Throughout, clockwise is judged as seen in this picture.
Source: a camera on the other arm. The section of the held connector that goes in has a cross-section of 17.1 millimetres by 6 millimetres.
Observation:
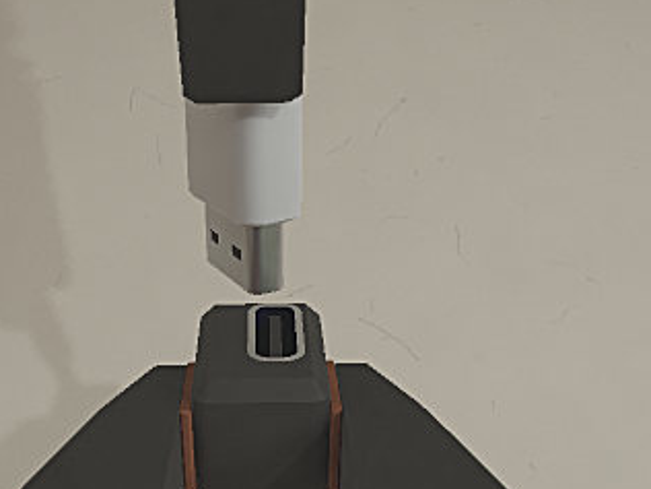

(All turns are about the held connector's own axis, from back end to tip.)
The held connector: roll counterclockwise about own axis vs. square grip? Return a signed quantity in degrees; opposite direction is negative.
27
